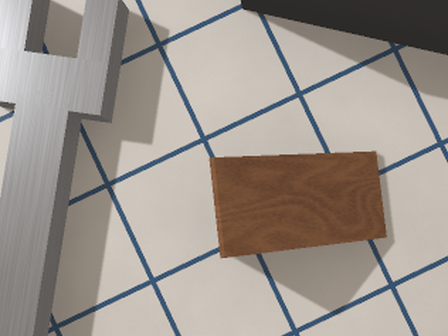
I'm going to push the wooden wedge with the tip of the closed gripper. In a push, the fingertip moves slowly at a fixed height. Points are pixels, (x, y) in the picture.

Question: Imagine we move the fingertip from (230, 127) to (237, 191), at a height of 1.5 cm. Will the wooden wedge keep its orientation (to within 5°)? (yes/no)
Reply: no
